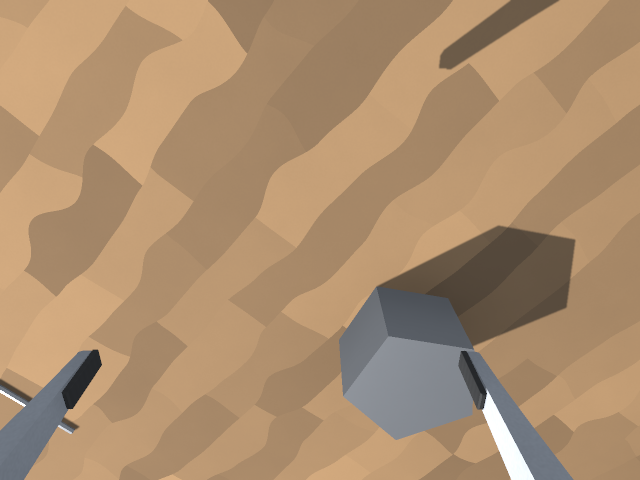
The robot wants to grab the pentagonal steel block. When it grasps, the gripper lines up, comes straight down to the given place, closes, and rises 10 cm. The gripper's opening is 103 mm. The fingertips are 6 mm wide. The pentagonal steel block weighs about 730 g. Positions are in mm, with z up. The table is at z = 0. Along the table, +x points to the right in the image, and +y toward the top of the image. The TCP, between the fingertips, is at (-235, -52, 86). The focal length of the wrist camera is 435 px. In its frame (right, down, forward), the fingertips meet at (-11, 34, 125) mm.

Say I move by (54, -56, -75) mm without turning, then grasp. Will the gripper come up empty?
No.
